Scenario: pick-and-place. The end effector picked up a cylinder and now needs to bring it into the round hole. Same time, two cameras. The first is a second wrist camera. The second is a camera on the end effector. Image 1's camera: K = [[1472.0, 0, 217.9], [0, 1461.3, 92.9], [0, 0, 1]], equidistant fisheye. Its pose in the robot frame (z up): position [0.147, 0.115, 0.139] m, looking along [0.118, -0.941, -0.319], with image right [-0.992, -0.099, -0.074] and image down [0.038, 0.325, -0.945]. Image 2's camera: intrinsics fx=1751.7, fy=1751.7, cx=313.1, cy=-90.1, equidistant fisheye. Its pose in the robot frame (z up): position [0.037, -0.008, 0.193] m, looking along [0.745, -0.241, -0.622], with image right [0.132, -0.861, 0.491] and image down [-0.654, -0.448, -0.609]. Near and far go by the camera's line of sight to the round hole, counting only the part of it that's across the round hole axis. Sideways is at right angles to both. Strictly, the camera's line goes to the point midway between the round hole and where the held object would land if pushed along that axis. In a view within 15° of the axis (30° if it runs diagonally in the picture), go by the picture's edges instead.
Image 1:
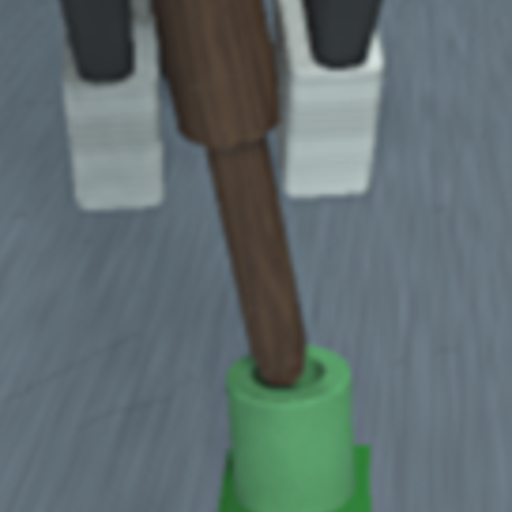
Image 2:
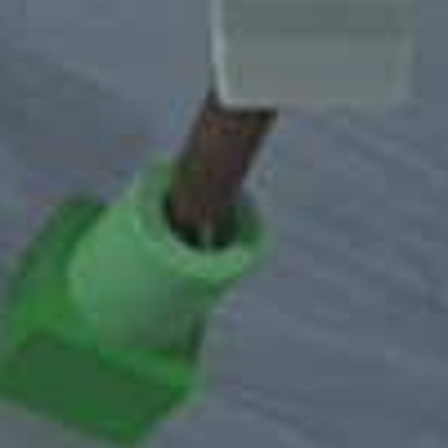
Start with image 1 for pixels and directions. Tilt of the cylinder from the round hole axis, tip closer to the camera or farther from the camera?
farther
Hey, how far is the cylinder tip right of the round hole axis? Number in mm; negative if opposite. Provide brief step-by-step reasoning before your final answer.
Tip at (284,372), round hole at (288,372)
Gap along the axis ≈ 0.7 mm
Pushed straight in, it lands at (284,377)
Its miss has a component of 3.8 px left
Scale that way ≈ 7.29 px/mm
Offset = 3.8 / 7.29 = 0.5 mm
So: -0.5
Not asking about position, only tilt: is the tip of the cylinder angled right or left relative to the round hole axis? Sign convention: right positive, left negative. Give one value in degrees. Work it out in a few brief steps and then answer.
Tip at (284,372)
50 mm back along its center line: (217,53)
If it were straight, that would be at (260,22)
The difference has a component of 44.3 px left
At about 8.22 px/mm, that's 44.3 / 8.22 = 5.4 mm
Its upper end leans asin(5.4 / 50) = 6° that way, so its tip points right
So: 6
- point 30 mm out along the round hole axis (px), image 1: (275,172)
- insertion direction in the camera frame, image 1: [0.07, 0.95, 0.32]
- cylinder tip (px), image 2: (194,205)
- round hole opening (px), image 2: (199,215)
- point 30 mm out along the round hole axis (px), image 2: (327,75)
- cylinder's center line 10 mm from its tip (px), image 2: (220,150)
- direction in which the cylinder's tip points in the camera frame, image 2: [-0.34, 0.74, 0.58]
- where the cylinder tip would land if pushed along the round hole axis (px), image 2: (191,208)
